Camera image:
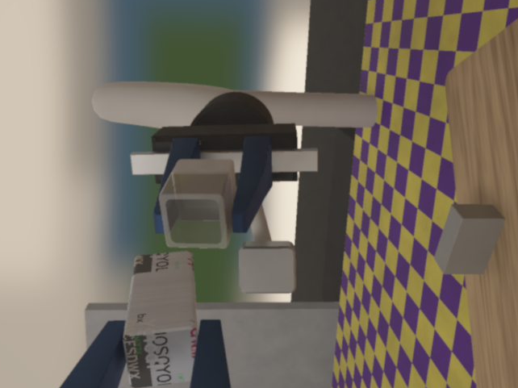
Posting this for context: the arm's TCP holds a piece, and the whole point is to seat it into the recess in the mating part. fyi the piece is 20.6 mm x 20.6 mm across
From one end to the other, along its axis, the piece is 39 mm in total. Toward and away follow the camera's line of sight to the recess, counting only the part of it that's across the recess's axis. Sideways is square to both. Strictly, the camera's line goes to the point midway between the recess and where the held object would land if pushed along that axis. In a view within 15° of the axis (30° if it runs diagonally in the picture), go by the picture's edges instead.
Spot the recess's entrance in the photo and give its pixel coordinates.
(193,222)

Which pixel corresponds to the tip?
(165,275)

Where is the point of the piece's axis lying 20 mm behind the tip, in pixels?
(164,313)

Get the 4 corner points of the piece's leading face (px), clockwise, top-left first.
(136,256), (190,250), (193,294), (141,300)

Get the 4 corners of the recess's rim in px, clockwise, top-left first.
(164,199), (217,199), (222,244), (171,243)

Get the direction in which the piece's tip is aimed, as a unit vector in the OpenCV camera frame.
[-0.14, -0.35, 0.93]

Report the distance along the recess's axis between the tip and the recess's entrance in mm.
28.5 mm

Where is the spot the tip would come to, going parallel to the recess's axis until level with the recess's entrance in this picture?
(183,230)

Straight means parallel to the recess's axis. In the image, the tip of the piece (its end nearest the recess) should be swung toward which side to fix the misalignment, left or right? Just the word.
right

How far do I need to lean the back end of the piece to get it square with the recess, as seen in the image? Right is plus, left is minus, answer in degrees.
-12°

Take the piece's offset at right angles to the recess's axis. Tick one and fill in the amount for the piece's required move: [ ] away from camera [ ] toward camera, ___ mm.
Toward camera, 5.9 mm

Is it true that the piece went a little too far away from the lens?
Yes

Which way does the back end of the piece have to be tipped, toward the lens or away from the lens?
Away from the lens

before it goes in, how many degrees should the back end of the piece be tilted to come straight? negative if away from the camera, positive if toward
-9°

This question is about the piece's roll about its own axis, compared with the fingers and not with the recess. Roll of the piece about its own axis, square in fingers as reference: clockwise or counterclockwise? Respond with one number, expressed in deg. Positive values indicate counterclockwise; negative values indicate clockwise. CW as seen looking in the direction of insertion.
+1

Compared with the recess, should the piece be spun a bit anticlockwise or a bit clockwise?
anticlockwise

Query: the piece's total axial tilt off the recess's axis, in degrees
15
